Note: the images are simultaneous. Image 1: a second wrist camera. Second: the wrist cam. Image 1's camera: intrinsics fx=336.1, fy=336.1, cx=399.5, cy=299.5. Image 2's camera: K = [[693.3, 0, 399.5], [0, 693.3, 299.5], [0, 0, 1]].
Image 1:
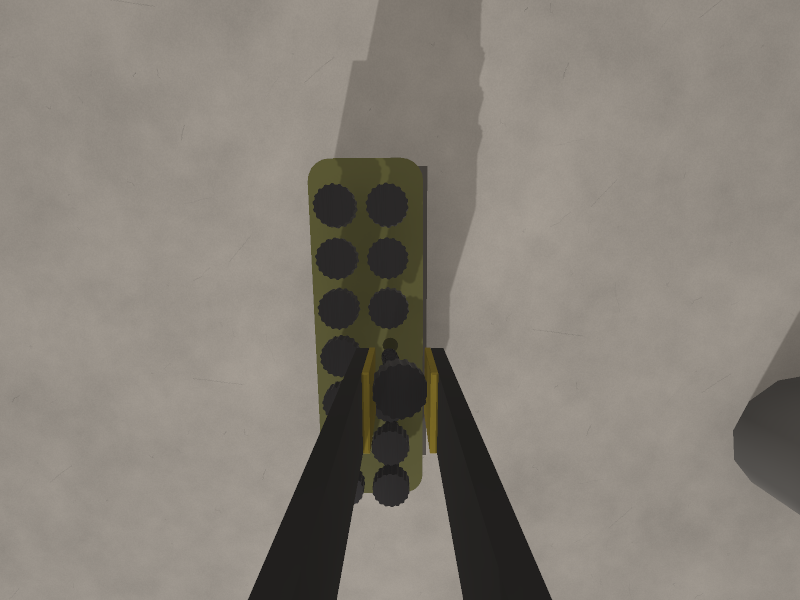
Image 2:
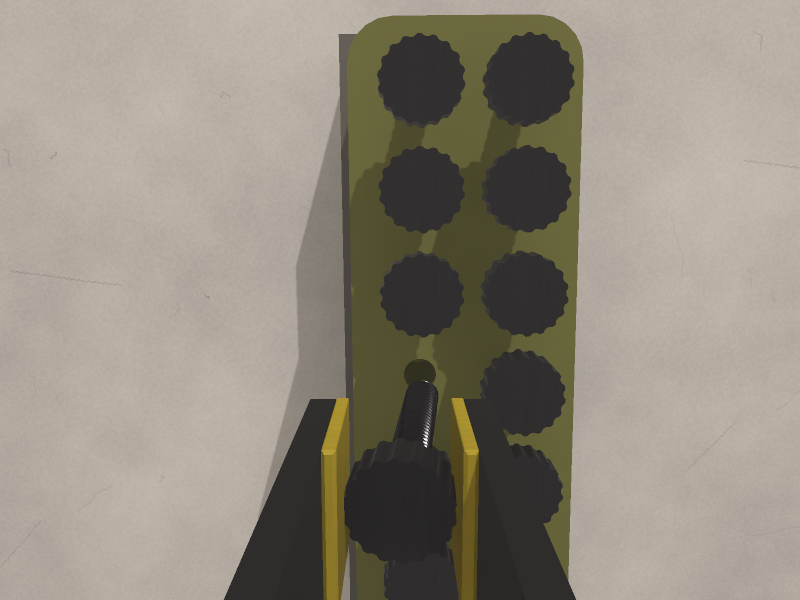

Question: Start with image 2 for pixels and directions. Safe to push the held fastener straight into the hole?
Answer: Not yet. Swing the held fastener's tail end 6° to the right and 5° toward the top of the picture, pivoting on its tip. Then guide it straight in.
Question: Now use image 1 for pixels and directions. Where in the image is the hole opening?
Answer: [390, 345]
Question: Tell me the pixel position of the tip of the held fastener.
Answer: [389, 355]
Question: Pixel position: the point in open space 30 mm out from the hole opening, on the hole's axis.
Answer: [387, 372]
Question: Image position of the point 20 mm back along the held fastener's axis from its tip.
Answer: [394, 371]
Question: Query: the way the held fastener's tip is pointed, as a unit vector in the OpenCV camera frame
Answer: [-0.10, -0.07, 0.99]
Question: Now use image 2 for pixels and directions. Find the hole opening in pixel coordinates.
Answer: [419, 374]
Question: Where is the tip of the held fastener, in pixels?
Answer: [422, 395]
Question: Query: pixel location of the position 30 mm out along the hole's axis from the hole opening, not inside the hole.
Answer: [425, 424]
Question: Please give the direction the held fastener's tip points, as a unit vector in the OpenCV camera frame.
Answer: [0.10, -0.24, 0.97]
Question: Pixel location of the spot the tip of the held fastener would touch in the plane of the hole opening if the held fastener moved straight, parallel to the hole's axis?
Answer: [419, 375]
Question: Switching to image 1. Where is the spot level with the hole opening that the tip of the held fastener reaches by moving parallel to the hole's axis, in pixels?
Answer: [390, 344]
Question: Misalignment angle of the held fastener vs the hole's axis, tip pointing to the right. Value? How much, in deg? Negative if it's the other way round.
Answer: -5
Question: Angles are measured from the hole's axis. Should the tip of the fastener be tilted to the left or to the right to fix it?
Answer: The tip should be tilted to the right.
